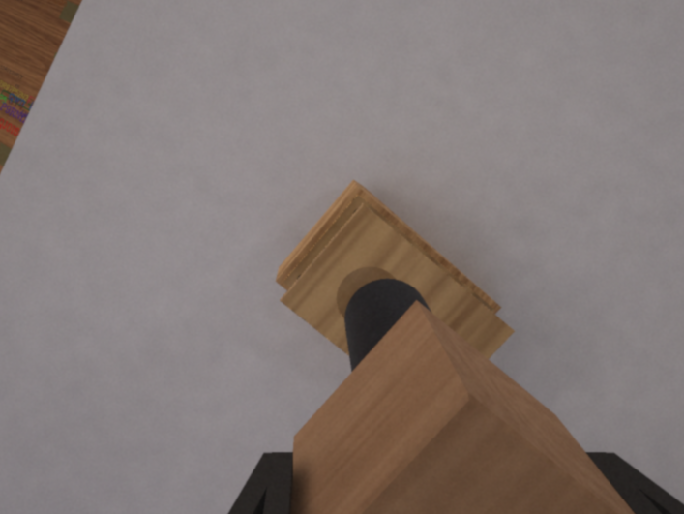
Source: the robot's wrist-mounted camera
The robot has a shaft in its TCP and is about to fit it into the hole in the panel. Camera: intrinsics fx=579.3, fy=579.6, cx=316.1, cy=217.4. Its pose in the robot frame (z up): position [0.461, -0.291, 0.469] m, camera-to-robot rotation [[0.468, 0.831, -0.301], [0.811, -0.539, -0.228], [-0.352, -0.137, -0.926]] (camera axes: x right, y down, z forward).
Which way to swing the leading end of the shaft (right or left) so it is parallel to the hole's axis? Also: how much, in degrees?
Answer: 0°

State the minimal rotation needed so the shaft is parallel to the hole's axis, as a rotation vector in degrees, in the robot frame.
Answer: [0, 0, 0]

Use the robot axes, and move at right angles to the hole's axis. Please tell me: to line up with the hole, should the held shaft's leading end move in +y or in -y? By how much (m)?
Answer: 0.0059 m -y

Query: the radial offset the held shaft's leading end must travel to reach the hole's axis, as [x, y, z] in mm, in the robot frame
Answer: [8.5, -5.9, -3.3]

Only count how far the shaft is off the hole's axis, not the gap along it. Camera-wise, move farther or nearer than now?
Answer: Farther

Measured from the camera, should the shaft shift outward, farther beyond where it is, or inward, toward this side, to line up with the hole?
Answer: Outward

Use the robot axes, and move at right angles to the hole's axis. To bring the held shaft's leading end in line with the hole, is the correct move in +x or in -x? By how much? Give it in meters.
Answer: 0.0085 m +x

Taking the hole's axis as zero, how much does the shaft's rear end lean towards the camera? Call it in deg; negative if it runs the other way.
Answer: 0

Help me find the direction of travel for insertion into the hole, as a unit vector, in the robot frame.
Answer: [-0.44, -0.13, -0.89]
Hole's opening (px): [369, 298]
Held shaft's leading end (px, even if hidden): [386, 317]
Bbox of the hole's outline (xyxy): [336, 266, 402, 330]
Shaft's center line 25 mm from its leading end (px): [399, 356]
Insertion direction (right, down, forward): [0.00, -0.17, 0.99]
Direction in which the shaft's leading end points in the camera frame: [0.00, -0.17, 0.99]
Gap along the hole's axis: 0.0493 m
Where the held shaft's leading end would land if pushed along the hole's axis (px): [369, 268]
